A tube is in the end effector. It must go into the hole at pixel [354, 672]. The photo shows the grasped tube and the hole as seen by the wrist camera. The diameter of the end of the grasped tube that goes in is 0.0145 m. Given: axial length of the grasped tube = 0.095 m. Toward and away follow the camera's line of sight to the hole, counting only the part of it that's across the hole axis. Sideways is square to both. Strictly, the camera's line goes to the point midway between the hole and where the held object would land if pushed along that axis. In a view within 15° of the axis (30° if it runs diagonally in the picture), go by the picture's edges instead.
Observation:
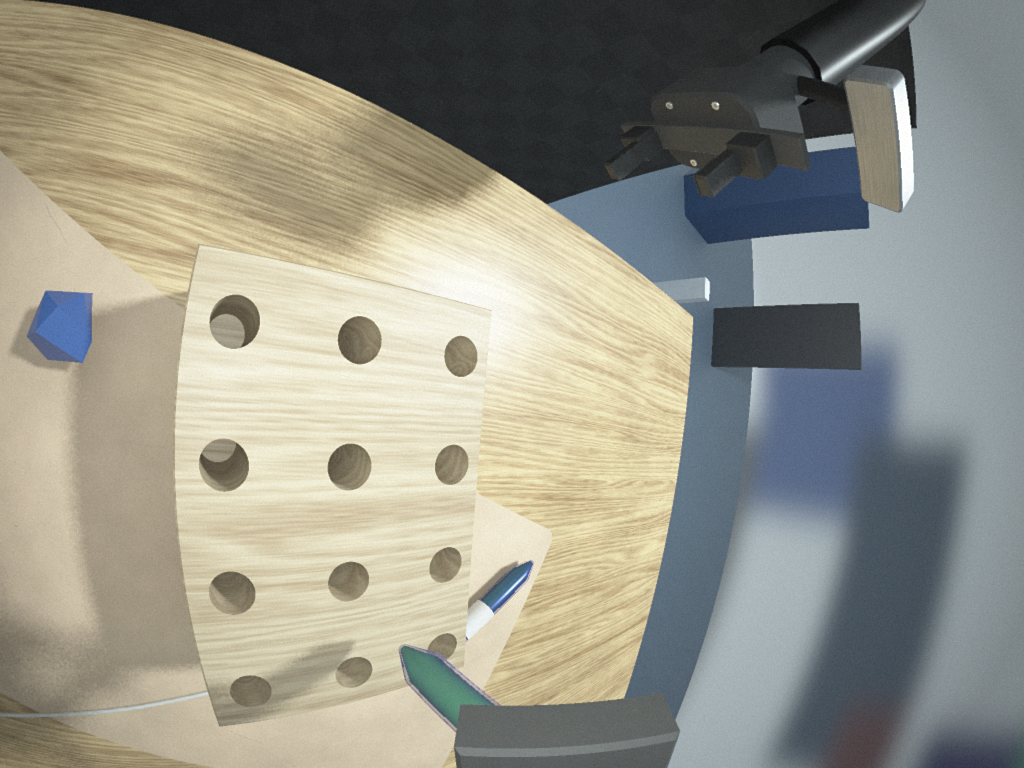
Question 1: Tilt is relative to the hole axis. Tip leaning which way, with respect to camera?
Toward the camera.
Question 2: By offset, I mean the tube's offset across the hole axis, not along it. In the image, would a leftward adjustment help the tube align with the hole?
Yes
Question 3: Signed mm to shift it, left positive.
19.7 mm
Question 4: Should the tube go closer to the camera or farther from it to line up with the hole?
Farther
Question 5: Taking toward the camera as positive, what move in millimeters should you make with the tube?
-11.1 mm
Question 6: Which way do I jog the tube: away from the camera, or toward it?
away
